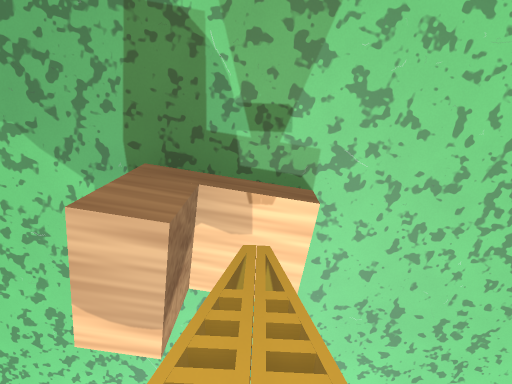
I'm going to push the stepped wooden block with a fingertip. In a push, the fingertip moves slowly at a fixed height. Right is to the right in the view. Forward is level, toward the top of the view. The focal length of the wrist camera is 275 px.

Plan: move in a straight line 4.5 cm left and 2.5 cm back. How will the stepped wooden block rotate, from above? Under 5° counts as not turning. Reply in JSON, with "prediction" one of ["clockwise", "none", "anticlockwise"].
{"prediction": "clockwise"}
